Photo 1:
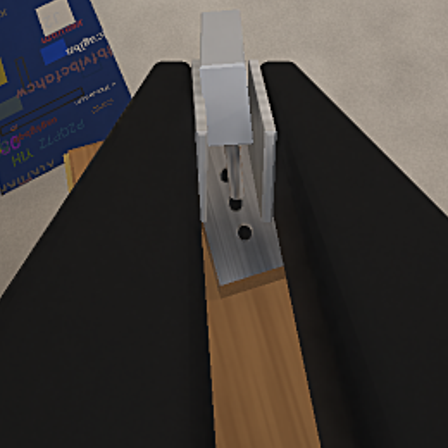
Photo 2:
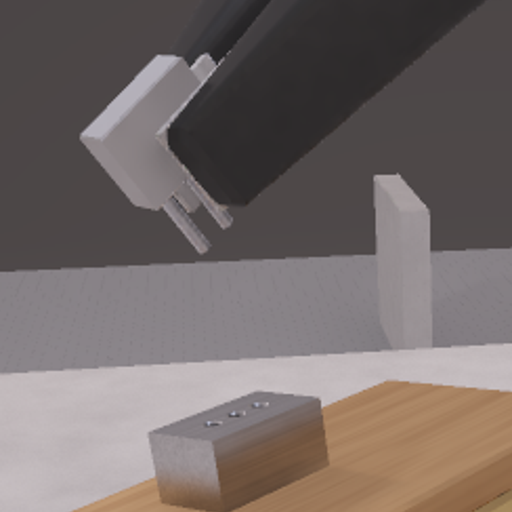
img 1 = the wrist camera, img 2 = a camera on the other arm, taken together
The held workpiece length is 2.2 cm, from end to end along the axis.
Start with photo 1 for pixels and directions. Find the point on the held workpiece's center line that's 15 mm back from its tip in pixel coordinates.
x=226, y=81

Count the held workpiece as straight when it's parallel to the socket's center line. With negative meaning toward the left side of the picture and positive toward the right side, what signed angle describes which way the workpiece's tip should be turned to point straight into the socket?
-7.3°

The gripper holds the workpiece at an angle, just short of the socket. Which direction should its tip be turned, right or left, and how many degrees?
Left, 7.3 degrees

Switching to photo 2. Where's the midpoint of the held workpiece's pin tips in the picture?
x=227, y=223

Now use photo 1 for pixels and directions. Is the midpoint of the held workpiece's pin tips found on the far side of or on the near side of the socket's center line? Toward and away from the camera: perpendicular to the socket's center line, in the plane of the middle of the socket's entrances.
Near side

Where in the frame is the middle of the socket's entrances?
x=235, y=202

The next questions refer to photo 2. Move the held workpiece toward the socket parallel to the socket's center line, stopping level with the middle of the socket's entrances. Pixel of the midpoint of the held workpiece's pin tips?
x=256, y=409

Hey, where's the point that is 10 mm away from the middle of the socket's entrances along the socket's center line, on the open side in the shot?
x=225, y=348

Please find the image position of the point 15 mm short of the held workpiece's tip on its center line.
x=163, y=139

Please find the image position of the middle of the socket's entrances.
x=235, y=414

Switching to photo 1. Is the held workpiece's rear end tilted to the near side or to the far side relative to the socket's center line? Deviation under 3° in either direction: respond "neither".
Far side

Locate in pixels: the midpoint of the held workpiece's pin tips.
x=235, y=170

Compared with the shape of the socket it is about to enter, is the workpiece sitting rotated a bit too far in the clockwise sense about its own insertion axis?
Yes

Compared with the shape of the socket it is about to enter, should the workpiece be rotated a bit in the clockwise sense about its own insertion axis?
No

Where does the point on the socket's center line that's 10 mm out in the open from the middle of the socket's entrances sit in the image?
x=236, y=184

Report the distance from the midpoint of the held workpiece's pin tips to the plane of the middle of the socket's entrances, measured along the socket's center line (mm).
27.5

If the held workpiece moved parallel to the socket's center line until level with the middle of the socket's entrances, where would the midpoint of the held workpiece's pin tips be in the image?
x=233, y=222

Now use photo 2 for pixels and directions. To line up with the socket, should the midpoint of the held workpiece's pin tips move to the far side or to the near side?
Near side
